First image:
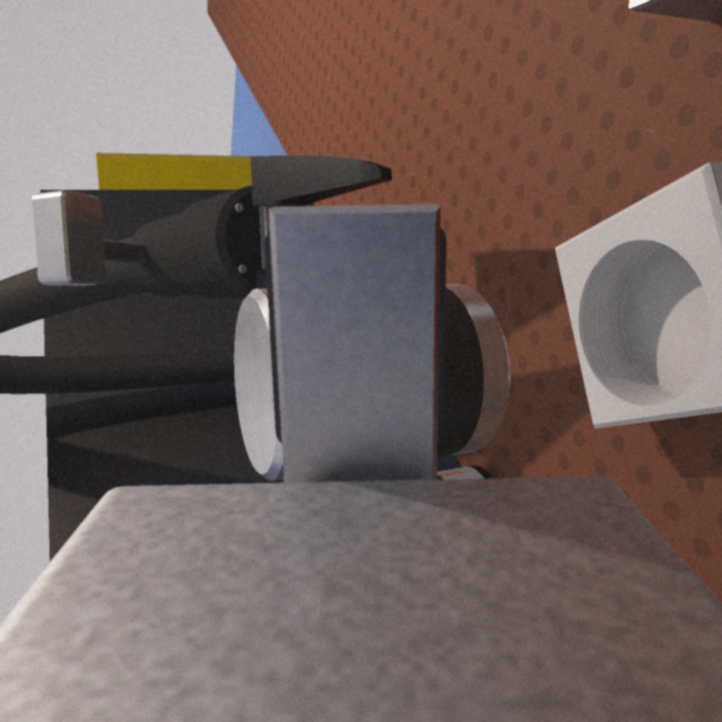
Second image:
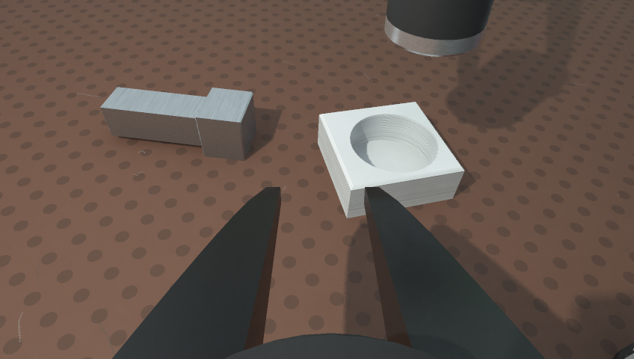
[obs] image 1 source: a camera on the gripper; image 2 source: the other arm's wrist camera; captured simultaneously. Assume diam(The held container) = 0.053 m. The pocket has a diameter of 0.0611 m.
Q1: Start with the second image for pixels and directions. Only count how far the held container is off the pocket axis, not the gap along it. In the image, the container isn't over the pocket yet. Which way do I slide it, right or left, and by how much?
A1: Left, 6.7 mm
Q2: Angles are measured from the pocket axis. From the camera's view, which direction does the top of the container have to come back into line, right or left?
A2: Right
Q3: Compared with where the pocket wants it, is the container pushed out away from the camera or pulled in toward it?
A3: Pushed out
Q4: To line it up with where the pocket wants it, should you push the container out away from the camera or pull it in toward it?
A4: Pull in
